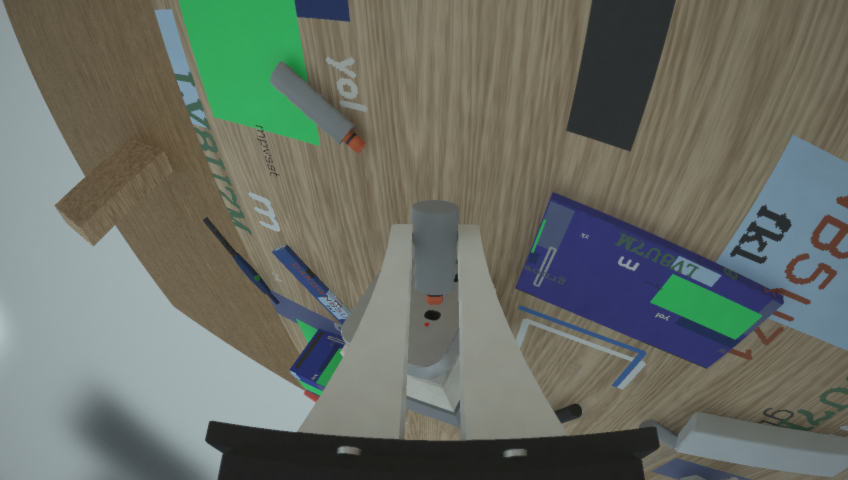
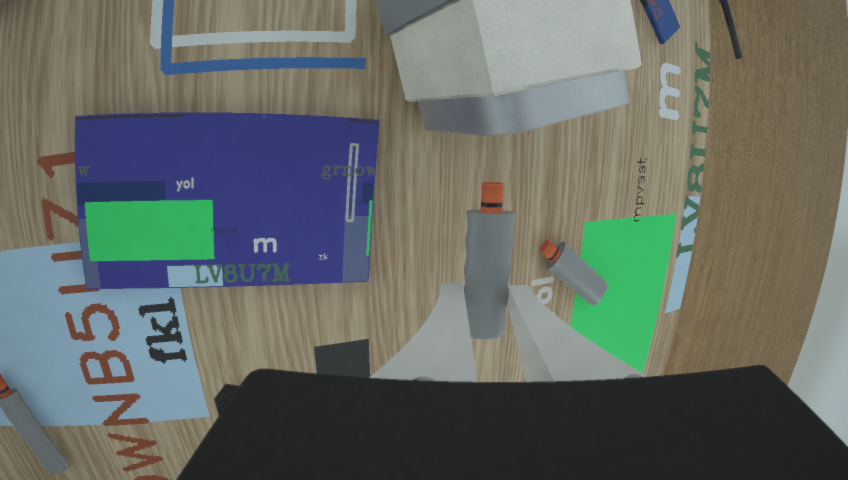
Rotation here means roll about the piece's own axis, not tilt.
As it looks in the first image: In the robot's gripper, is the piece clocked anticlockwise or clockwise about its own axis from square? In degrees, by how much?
Clockwise, 2 degrees

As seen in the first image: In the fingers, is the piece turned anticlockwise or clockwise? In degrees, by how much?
Clockwise, 2 degrees
